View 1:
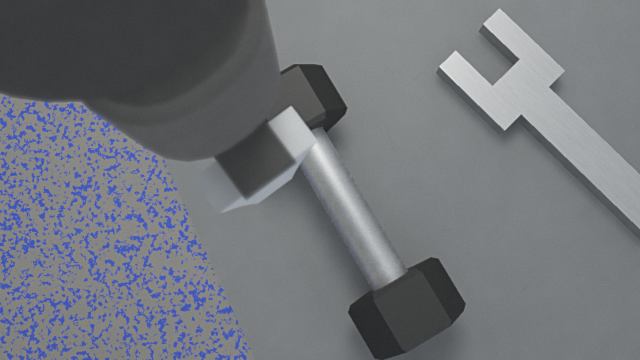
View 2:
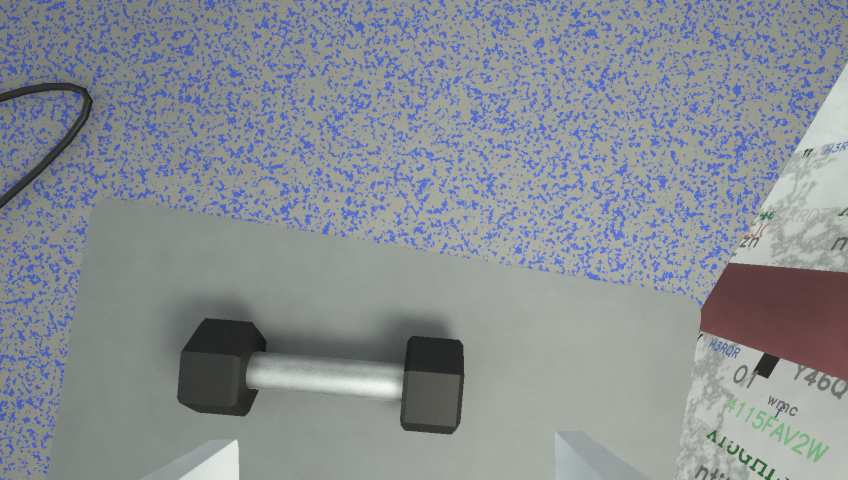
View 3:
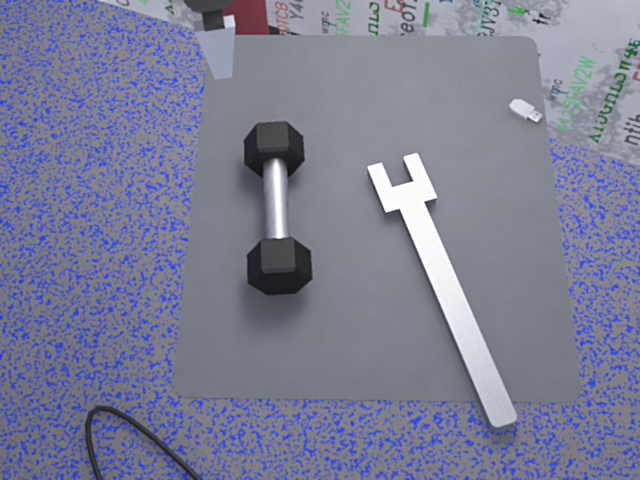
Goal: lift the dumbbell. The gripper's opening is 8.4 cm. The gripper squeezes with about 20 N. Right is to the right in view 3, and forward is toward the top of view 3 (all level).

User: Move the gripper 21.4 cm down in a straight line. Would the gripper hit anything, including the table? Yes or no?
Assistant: No
